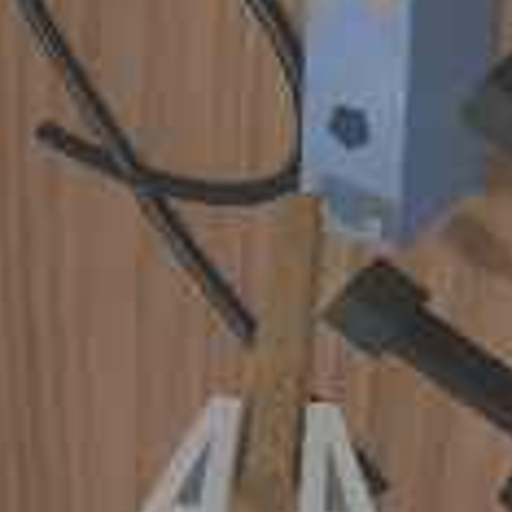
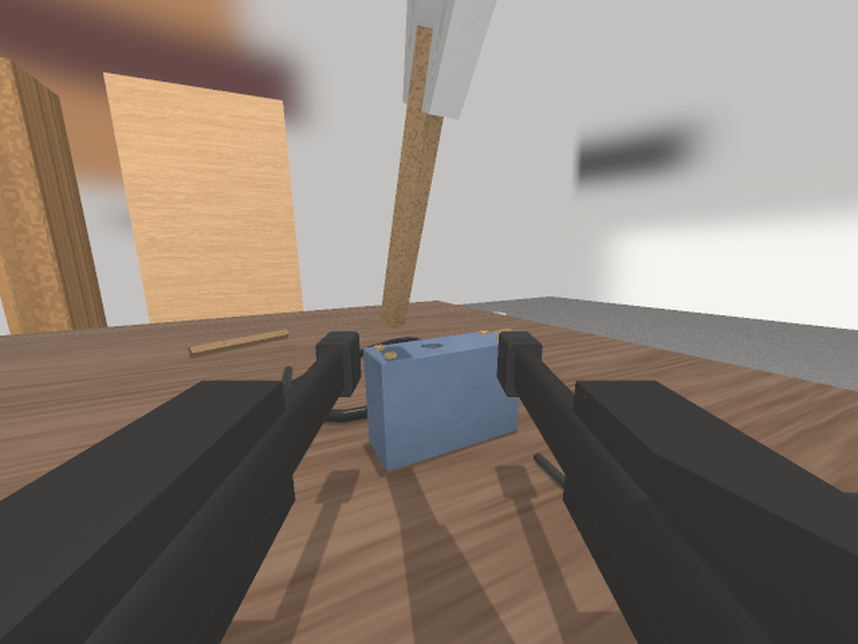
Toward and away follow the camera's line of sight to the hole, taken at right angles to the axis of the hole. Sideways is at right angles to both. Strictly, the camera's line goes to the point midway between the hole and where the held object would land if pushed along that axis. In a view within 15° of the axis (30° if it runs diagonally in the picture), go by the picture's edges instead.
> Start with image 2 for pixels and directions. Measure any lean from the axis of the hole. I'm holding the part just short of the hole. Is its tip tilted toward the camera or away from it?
Away from the camera.

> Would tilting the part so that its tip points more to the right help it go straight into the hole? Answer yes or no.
yes

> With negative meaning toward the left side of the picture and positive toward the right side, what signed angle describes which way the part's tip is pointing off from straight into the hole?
-10.8°

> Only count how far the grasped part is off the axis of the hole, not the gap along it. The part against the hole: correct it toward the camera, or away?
away

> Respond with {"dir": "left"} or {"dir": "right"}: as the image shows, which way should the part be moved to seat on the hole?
{"dir": "right"}

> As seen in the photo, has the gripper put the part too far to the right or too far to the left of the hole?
It has put it too far to the left.

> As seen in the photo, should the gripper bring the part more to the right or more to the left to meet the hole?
It should bring it more to the right.
